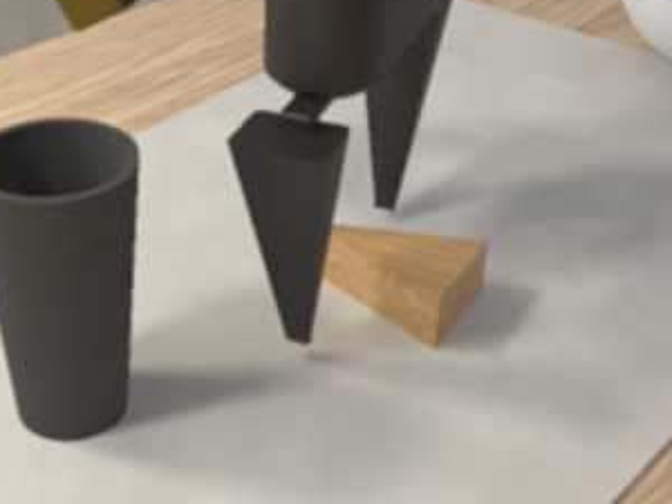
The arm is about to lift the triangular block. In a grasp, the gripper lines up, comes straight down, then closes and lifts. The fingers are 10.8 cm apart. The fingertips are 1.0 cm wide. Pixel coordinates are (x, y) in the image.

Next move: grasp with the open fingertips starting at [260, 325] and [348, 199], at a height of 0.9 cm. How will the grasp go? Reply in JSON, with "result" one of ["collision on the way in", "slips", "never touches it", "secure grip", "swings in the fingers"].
{"result": "secure grip"}
